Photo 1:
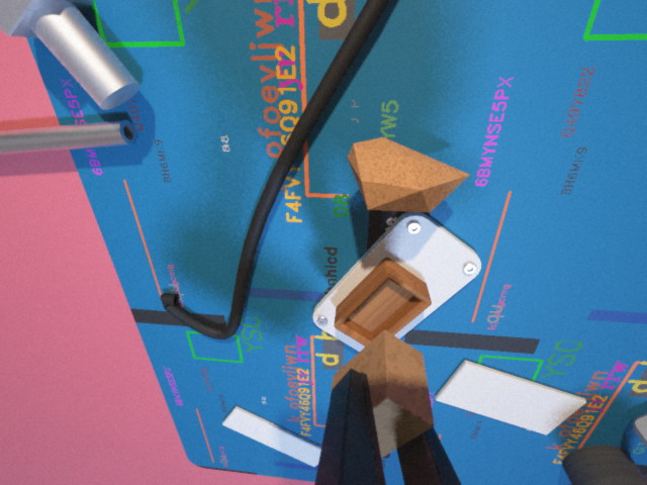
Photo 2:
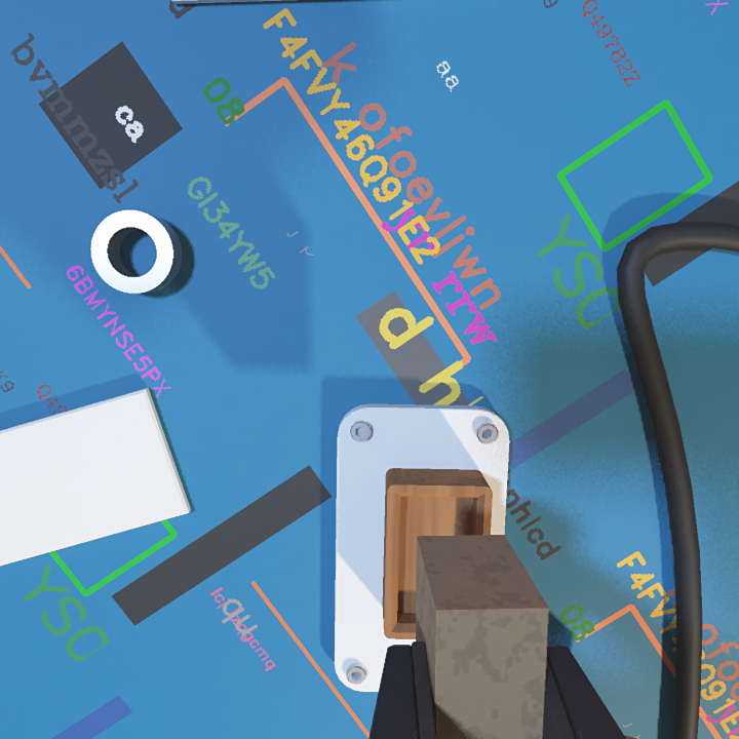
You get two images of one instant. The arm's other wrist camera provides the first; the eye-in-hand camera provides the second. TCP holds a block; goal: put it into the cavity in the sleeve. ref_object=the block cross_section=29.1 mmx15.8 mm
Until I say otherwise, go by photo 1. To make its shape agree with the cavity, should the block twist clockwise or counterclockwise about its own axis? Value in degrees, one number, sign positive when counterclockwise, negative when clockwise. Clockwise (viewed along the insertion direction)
-1
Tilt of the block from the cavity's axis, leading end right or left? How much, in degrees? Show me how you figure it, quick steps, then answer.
Leading end at (375, 364)
20 mm back along its center line: (375, 418)
If it were straight, that would be at (377, 419)
The difference has a component of 1.7 px left
At about 3.46 px/mm, that's 1.7 / 3.46 = 0.5 mm
Its rear end leans asin(0.5 / 20) = 1° that way, so its leading end points right
Answer: 1 deg right
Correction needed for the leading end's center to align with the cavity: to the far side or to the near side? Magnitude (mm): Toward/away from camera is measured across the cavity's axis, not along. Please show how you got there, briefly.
Photo 1: leading end at (375, 364), cavity at (380, 315)
Photo 2: leading end at (458, 610), cavity at (437, 564)
Let g be the gap along the axis, d the offset away from photo 1's camera, and s the offset to the right in photo 1
s ≈ -2.7 mm
In photo 1 it looks 16.6 mm out along the axis: 0.66 g + 0.75 d + 0.01 s = 16.6
In photo 2 it looks 8.7 mm out along the axis: 0.45 g - 0.8 d + 0.4 s = 8.7
Solving: g = 23.8 mm, d = 1.2 mm
Answer: 1.2 mm to the near side
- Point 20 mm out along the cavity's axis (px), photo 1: (382, 353)
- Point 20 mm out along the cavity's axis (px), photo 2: (449, 613)
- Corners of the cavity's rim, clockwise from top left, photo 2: (401, 498), (478, 499), (472, 627), (397, 626)
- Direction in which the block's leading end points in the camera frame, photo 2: [-0.04, -0.15, 0.99]
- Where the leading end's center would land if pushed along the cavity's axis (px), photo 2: (442, 552)
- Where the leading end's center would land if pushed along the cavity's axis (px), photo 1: (374, 317)
